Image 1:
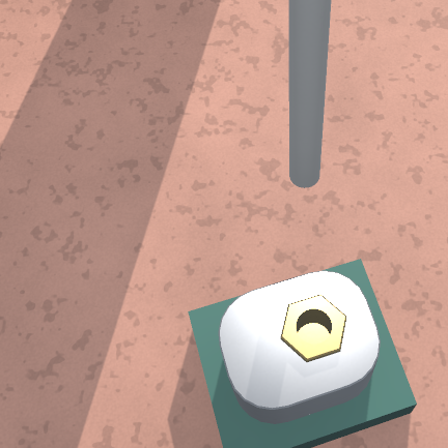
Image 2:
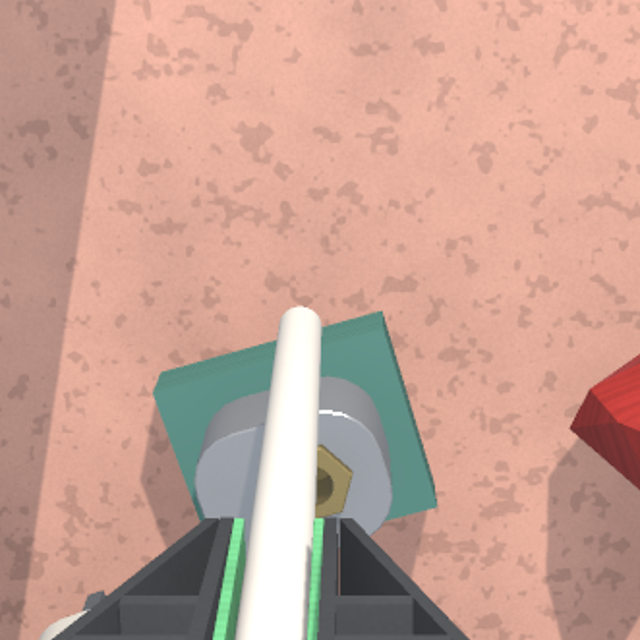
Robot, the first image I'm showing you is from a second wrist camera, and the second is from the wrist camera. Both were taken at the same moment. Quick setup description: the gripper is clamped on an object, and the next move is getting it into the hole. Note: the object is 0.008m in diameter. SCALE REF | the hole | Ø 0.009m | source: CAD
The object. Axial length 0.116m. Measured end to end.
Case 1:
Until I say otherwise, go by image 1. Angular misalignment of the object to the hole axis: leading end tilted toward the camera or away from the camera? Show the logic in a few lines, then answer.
If it were straight, the object would be seen about 28° from end-on
It's seen about 30° from end-on
Its tail end leans 30 - 28 = 2° away from the camera, so its leading end points toward the camera
Final answer: toward
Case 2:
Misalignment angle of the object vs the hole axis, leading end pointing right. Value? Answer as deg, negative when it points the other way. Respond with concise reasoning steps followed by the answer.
Leading end at (304, 174)
50 mm back along its center line: (308, 52)
If it were straight, that would be at (305, 58)
The difference has a component of 2.5 px right
At about 4.9 px/mm, that's 2.5 / 4.9 = 0.5 mm
Its tail end leans asin(0.5 / 50) = 1° that way, so its leading end points left
Final answer: -1
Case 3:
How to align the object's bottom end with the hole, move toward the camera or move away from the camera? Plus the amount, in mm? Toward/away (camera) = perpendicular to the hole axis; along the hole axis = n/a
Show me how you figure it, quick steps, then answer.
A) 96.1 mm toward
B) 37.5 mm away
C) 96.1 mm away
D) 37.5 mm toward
Image 1: leading end at (304, 174), hole at (314, 326)
Image 2: leading end at (300, 327), hole at (311, 486)
Let g be the gap along the axis, d the offset away from image 1's camera, and s the offset to the right in image 1
s ≈ -3.4 mm
In image 1 it looks 38.8 mm out along the axis: 0.29 g + 0.96 d + 0.03 s = 38.8
In image 2 it looks -29.2 mm out along the axis: 0.44 g - 0.9 d - 0.02 s = -29.2
Solving: g = 10.1 mm, d = 37.5 mm
Final answer: D
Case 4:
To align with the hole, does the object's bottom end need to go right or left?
right
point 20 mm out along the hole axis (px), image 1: (315, 300)
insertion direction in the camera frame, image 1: [-0.02, 0.48, 0.88]
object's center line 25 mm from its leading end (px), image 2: (296, 371)
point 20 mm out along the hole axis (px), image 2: (308, 533)
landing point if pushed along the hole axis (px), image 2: (302, 309)
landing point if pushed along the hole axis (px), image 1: (304, 192)
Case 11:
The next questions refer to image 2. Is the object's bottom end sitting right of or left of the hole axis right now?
left
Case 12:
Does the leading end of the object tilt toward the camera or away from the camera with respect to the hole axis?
away
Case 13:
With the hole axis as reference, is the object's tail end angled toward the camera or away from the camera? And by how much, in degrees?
2° toward
